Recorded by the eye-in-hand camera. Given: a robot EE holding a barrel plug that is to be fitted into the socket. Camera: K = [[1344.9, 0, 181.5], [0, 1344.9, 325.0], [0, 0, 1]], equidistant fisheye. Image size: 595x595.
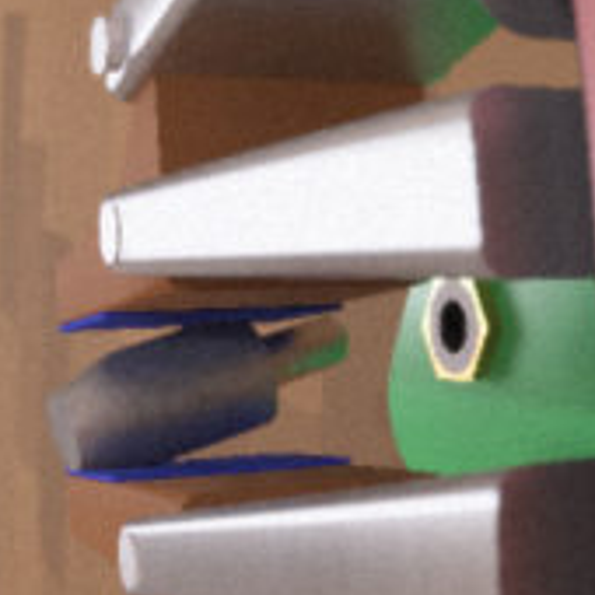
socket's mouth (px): (453, 326)
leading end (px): (338, 337)
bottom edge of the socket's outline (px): (454, 354)
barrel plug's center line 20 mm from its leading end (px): (170, 396)
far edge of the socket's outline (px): (438, 327)
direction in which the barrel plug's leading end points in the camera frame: [0.88, -0.29, 0.36]
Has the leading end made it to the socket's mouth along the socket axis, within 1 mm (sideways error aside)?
no
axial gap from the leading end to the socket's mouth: 11.7 mm
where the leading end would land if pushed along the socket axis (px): (433, 332)
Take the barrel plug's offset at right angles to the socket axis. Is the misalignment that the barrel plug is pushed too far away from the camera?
Yes
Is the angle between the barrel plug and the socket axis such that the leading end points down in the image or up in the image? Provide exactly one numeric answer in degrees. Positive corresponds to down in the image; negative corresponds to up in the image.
-15
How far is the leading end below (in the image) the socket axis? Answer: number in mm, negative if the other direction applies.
0.6
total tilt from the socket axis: 15°
